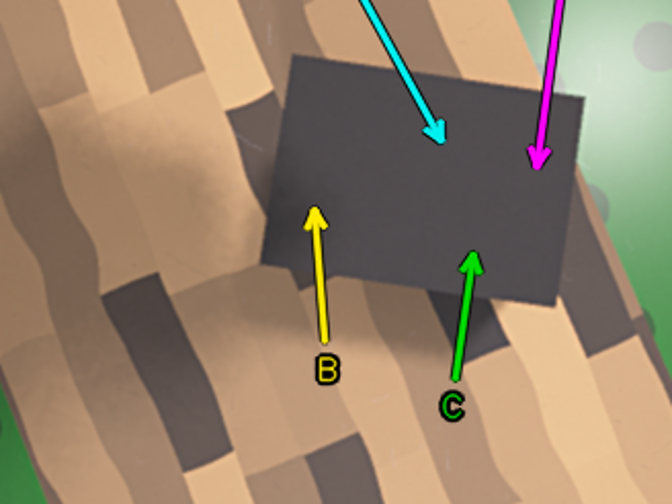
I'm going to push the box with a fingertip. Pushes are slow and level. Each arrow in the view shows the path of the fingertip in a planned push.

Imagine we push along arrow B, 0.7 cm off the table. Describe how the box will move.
It slides, and turns clockwise by about 35° (seen from above).
